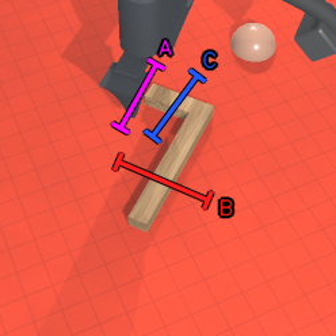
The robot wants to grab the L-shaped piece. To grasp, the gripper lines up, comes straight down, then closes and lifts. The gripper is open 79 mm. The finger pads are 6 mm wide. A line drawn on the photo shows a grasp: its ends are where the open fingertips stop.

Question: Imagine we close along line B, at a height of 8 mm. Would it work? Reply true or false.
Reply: true
